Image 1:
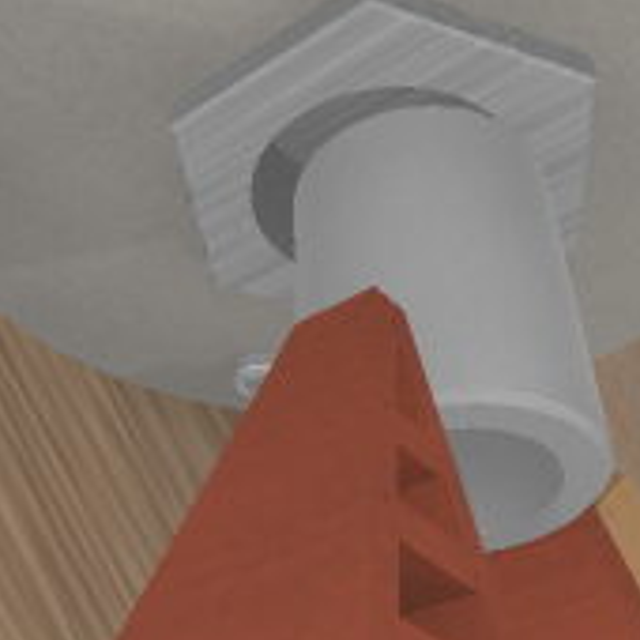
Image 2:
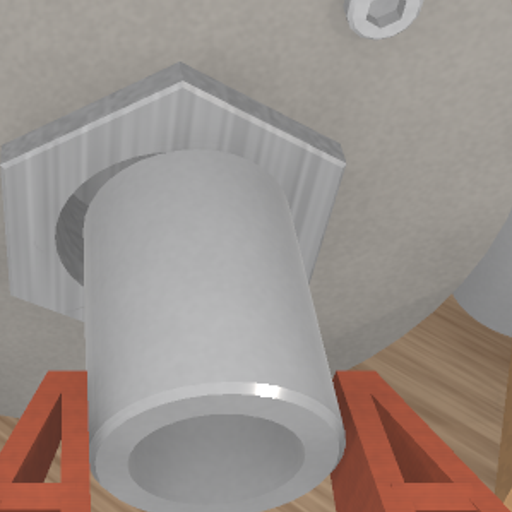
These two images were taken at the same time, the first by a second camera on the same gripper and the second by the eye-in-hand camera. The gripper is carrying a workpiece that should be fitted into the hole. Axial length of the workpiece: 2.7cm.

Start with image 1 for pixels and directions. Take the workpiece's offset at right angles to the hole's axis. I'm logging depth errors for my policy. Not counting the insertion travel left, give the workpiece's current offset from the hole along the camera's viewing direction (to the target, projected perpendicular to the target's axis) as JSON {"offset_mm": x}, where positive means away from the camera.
{"offset_mm": 0.8}
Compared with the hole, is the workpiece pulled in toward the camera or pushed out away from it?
Pushed out
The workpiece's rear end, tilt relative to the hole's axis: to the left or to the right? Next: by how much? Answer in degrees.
0 degrees
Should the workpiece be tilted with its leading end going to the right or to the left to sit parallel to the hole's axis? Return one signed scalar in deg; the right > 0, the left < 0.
0
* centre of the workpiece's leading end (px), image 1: (418, 202)
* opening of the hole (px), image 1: (386, 194)
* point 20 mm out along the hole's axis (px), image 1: (406, 389)
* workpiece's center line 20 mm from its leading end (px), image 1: (443, 398)
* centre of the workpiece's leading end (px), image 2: (185, 228)
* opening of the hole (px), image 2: (165, 237)
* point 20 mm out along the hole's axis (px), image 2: (182, 396)
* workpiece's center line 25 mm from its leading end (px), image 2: (212, 439)
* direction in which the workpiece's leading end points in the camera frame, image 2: [0.01, -0.74, 0.67]
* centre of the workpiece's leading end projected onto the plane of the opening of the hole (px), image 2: (185, 224)
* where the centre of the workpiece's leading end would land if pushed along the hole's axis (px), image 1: (417, 197)
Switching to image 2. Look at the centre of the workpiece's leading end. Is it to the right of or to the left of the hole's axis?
right
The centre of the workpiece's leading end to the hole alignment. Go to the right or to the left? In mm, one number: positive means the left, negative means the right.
2.2
